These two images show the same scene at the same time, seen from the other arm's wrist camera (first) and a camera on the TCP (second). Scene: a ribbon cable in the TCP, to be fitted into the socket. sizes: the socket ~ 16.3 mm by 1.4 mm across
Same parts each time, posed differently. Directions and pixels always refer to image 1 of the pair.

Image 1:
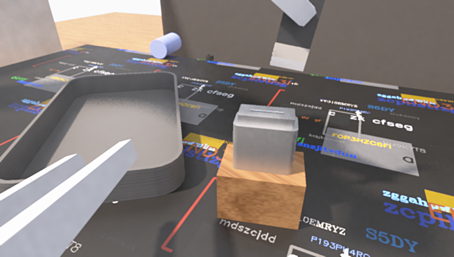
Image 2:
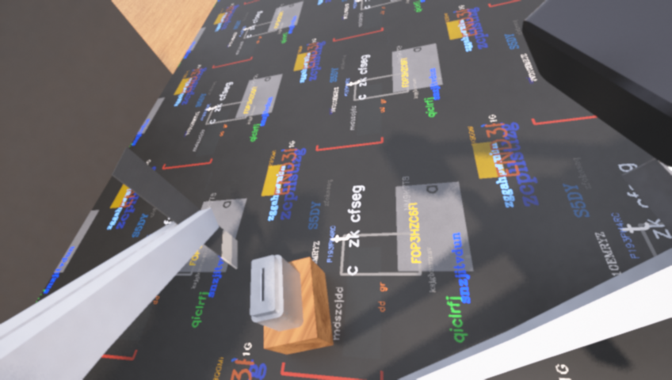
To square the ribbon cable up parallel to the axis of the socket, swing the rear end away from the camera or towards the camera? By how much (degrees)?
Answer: towards, 6 degrees
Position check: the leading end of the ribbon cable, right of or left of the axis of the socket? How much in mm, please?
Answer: right, 7.2 mm
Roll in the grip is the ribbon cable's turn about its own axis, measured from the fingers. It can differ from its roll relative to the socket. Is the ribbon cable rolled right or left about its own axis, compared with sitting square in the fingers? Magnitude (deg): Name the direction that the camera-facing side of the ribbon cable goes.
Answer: right, 10 degrees
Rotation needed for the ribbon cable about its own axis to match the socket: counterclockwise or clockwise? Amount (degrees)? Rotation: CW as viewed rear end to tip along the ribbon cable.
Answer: clockwise, 11 degrees
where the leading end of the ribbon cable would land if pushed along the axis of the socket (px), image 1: (281, 111)
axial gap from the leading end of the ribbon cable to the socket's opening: 22.1 mm

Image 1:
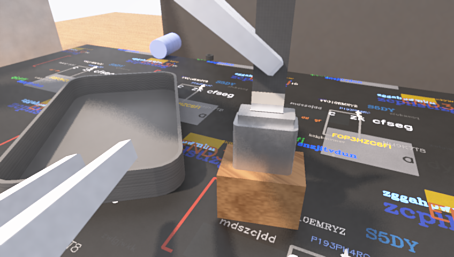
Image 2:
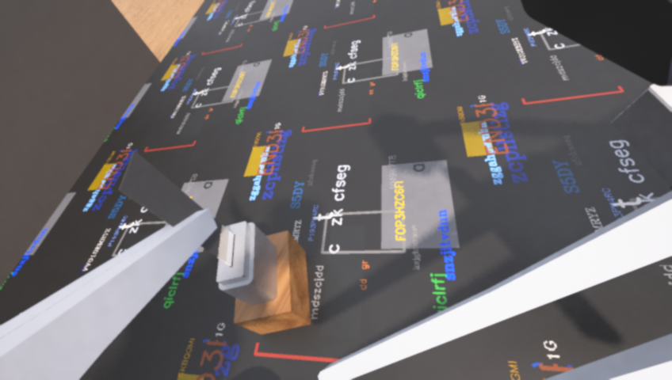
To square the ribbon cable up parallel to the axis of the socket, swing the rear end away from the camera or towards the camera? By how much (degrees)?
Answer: 0 degrees
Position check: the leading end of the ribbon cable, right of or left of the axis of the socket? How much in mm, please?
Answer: 0.0 mm
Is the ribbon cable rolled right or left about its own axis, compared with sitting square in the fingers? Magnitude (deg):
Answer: 0 degrees
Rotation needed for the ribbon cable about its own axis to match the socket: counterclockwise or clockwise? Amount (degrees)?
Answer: 0 degrees
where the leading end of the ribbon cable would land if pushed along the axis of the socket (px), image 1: (266, 111)
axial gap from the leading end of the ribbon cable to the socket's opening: 0.1 mm

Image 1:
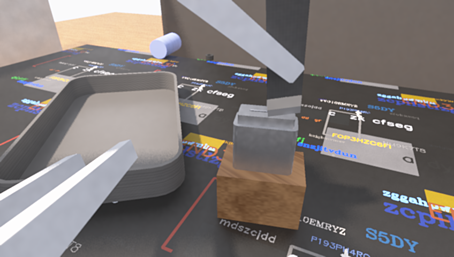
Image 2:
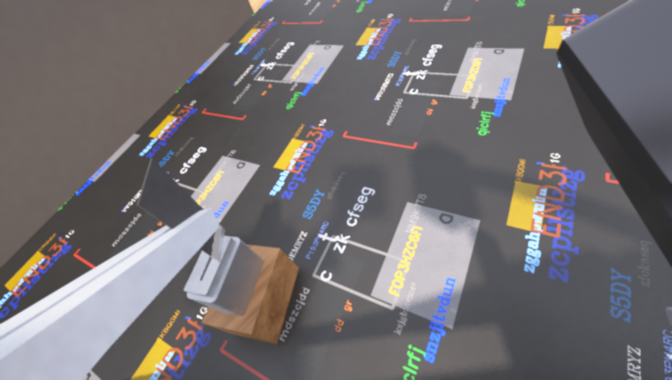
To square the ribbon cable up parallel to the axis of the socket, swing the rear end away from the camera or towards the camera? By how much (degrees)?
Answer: away, 13 degrees
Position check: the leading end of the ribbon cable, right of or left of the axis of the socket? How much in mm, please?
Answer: right, 8.1 mm
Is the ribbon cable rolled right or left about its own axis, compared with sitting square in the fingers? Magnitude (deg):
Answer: left, 7 degrees
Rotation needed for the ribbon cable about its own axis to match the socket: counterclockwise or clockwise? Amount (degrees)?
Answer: clockwise, 14 degrees
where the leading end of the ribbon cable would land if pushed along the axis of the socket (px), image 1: (283, 117)
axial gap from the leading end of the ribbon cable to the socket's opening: 1.7 mm
